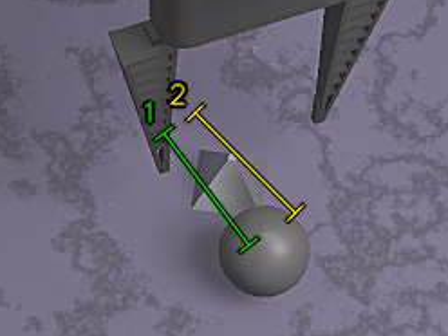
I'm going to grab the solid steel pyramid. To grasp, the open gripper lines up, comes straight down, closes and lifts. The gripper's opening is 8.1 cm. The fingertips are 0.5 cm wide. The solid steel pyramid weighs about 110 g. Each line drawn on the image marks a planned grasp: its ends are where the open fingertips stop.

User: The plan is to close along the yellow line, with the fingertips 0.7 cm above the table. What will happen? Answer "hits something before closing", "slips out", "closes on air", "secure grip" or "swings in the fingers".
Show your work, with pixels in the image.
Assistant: Open fingertips: (195, 112) and (295, 212)
Way in: clear.
The fingers overlap it by 1.2 cm from their tips.
They meet a corner or a slope.
That's too steep for friction to hold.
Answer: slips out
